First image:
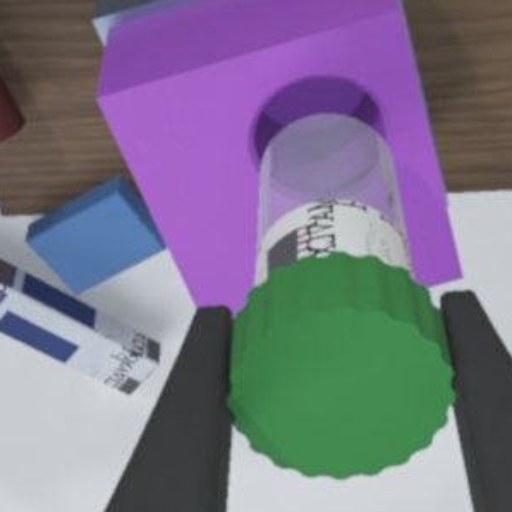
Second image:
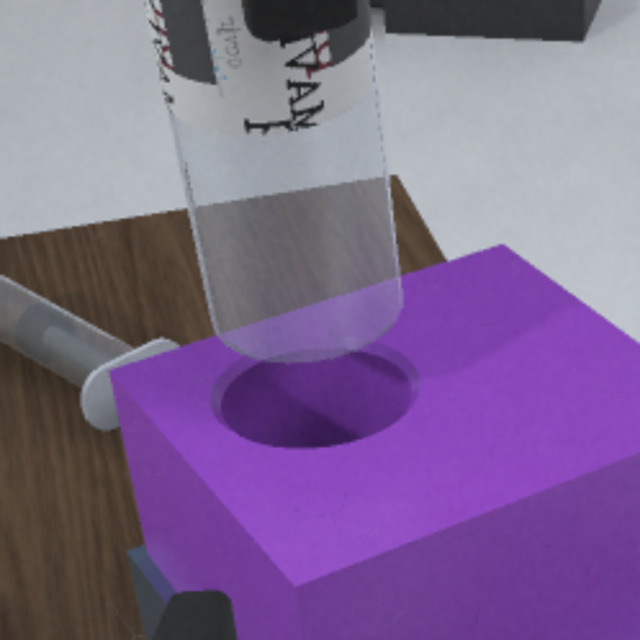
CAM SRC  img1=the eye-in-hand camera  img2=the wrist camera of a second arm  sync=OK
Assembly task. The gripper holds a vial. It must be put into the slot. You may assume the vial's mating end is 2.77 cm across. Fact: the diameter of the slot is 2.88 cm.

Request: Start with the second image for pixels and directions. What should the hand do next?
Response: Tilt the vial's rear end 4° away from the camera, pivoting on its tip. Then push it straight in.
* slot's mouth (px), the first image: [321, 141]
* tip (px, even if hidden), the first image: [327, 173]
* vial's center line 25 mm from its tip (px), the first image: [331, 237]
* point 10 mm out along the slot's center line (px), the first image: [325, 165]
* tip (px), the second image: [308, 312]
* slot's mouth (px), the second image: [315, 389]
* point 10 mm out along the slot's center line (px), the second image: [308, 330]
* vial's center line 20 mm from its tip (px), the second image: [288, 188]
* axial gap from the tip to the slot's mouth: 12.8 mm
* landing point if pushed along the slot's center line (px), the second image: [317, 388]
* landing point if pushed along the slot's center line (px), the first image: [322, 142]

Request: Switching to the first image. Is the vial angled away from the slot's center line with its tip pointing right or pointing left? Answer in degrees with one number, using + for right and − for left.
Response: 3
